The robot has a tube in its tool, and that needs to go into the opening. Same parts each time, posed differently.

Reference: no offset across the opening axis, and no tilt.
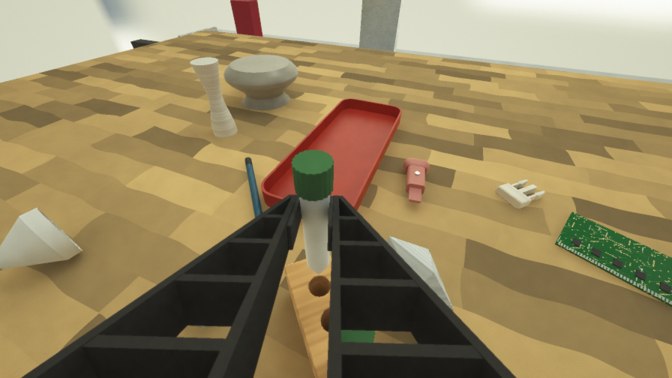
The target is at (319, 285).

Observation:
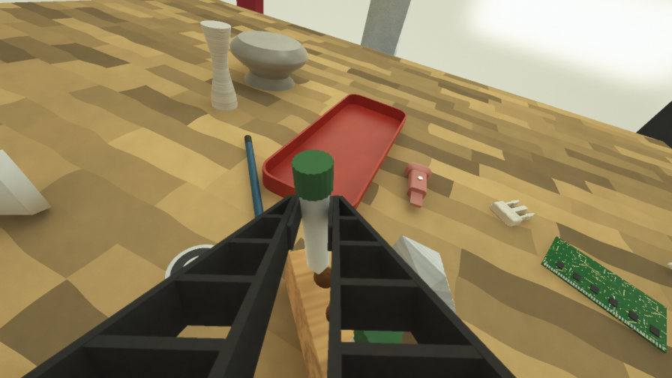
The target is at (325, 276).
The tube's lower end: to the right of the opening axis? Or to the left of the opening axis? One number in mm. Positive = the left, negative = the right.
+4.4
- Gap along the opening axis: 4.7 mm

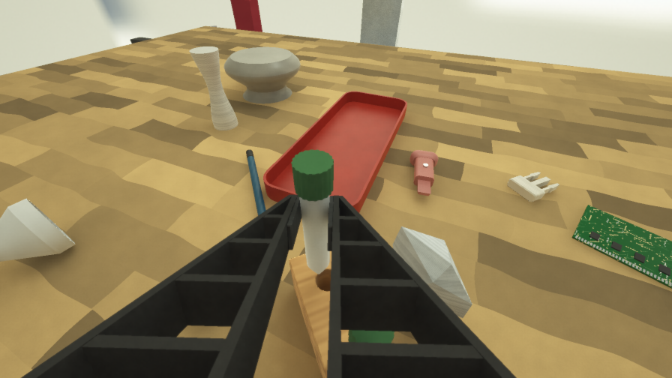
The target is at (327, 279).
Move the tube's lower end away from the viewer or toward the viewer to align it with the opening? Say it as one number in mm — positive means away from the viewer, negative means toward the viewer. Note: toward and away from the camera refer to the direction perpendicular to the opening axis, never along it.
-3.1
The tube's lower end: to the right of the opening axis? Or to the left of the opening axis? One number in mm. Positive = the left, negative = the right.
+4.8
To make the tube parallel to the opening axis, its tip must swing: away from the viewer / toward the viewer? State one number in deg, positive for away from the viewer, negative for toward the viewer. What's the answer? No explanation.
0
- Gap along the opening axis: 3.8 mm

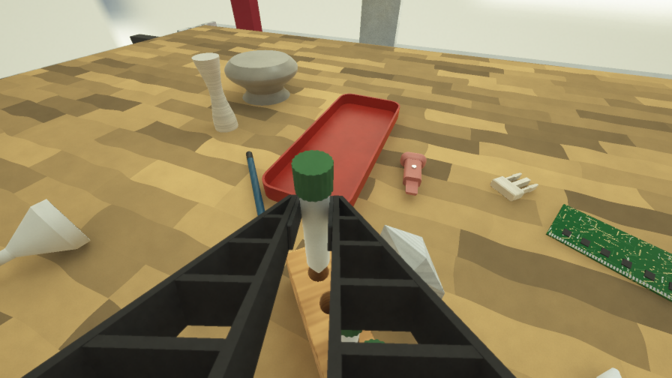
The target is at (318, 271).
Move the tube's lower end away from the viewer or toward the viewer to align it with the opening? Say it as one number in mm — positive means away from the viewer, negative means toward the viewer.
+9.2
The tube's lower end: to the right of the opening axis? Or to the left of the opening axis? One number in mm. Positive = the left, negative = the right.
-0.3
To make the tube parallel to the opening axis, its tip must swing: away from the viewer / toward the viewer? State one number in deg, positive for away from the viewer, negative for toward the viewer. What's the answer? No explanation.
0
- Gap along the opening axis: 18.0 mm

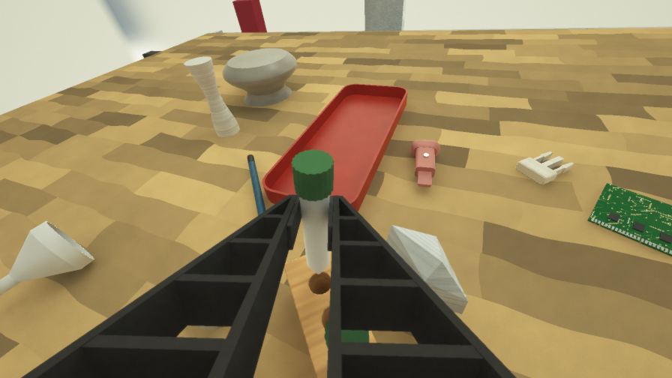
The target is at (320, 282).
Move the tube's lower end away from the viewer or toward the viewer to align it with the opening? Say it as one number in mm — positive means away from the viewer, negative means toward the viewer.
-3.5
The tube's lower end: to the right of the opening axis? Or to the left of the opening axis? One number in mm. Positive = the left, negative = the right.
-0.9
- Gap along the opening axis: 6.1 mm

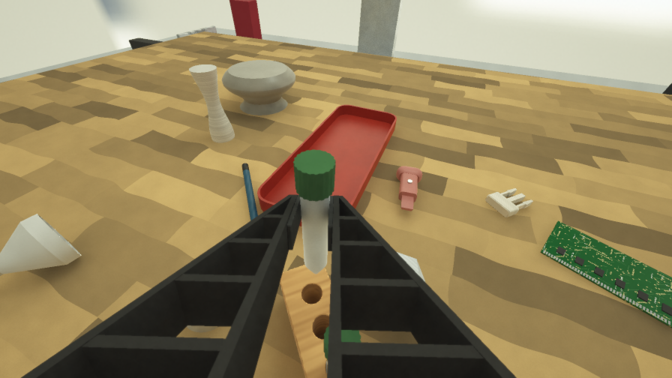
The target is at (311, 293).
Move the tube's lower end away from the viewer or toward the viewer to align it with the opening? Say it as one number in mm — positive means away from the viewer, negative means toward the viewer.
+0.4
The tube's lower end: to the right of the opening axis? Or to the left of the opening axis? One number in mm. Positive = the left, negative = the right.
-3.2
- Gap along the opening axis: 26.7 mm
